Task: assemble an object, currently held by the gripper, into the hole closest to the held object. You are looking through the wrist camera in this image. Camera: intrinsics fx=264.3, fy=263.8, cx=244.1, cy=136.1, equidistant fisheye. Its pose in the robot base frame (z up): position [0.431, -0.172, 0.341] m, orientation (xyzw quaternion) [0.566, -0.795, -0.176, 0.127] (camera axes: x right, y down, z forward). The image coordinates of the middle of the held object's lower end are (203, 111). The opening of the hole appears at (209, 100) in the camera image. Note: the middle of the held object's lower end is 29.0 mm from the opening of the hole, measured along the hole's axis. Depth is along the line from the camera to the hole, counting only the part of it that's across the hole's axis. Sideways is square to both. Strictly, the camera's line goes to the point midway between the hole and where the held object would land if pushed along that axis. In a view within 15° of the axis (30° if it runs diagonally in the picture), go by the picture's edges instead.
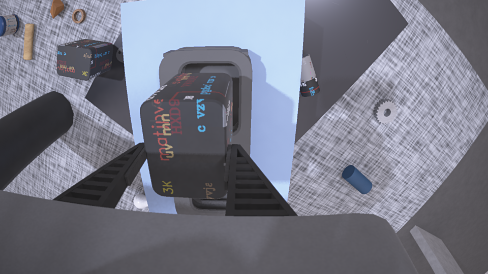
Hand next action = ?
It's lined up and straight, so slide it straight in.
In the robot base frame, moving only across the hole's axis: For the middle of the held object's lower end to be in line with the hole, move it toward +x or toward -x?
-x
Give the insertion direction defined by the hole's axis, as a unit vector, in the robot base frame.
[0.00, 0.00, -1.00]
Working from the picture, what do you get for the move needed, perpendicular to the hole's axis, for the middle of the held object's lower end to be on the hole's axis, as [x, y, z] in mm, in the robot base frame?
[-1.5, -0.8, 0.0]
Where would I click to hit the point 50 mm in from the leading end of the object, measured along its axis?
(188, 144)
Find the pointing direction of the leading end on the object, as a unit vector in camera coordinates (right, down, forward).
[0.01, -0.42, 0.91]
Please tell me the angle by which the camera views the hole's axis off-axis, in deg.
19°
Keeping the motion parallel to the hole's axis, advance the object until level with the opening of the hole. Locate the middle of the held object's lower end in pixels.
(208, 99)
